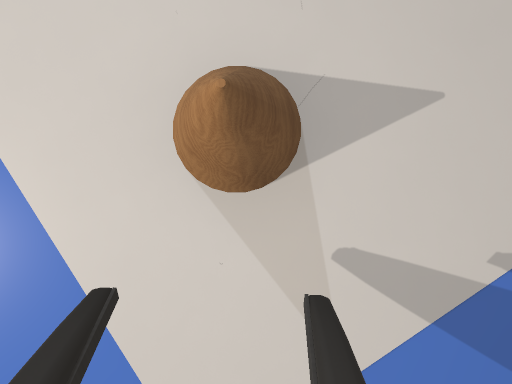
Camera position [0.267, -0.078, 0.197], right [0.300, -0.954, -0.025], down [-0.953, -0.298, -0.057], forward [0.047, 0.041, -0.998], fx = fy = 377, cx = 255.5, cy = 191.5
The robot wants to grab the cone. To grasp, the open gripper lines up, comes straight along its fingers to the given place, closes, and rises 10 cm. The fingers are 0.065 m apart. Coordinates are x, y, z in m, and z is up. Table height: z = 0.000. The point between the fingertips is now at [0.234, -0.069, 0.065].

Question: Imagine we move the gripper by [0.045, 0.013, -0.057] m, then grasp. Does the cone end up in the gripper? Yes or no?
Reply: No

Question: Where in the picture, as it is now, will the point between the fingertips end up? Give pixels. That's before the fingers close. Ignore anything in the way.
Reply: [230, 176]

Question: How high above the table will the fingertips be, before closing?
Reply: 0.008 m

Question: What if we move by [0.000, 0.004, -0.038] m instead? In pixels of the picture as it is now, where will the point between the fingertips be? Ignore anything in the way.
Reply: [213, 274]

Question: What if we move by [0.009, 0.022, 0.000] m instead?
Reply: [158, 252]
